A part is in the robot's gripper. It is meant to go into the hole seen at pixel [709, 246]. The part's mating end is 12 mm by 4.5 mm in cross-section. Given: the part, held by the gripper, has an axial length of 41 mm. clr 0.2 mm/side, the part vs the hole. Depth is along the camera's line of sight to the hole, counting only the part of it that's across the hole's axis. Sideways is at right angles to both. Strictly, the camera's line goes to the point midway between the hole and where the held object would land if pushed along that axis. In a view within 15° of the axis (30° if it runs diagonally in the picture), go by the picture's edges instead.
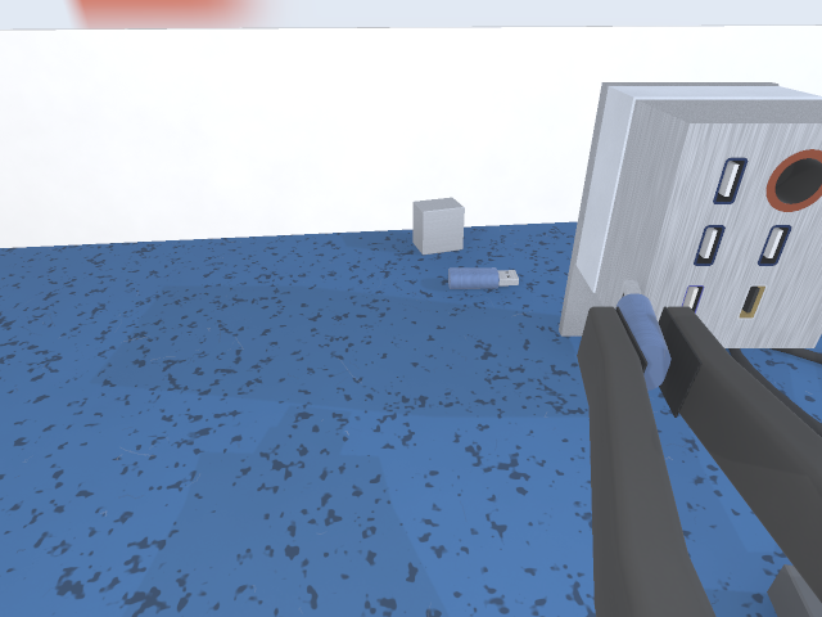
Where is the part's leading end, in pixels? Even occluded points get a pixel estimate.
(625, 295)
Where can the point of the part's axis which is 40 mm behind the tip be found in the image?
(646, 366)
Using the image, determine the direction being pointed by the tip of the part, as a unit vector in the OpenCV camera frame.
[0.20, -0.51, 0.84]
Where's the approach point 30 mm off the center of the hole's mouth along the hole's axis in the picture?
(763, 291)
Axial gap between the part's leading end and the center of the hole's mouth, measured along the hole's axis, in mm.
0.6 mm
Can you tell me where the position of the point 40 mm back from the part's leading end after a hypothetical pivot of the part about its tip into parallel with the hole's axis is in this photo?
(677, 368)
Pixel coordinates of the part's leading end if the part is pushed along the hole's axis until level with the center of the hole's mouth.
(625, 294)
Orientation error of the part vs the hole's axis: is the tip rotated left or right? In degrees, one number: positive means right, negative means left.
8
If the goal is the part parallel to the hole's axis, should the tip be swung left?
Yes
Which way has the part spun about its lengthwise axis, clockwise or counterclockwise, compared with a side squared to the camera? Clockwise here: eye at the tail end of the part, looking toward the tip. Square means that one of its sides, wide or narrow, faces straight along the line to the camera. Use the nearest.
Clockwise
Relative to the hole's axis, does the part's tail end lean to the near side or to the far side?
Near side
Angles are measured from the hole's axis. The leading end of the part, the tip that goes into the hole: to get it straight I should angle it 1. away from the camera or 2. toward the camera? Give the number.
2
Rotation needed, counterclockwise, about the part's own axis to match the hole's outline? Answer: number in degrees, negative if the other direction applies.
2
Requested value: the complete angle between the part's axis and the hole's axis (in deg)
12°
